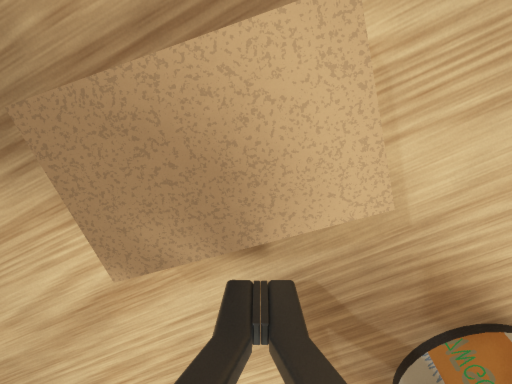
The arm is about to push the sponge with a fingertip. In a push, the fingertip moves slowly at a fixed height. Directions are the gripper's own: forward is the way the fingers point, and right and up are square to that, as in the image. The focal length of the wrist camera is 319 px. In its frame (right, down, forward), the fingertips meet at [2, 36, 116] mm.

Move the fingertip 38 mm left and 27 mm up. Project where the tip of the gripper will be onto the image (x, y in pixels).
[146, 225]

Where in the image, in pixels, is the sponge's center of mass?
[217, 148]

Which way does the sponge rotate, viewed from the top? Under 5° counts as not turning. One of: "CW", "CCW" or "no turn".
CW

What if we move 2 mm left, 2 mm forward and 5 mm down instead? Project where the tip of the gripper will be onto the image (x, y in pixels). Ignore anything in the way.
[255, 297]

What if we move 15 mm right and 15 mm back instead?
[306, 322]

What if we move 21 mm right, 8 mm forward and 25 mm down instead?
[309, 322]

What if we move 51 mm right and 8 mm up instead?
[404, 271]
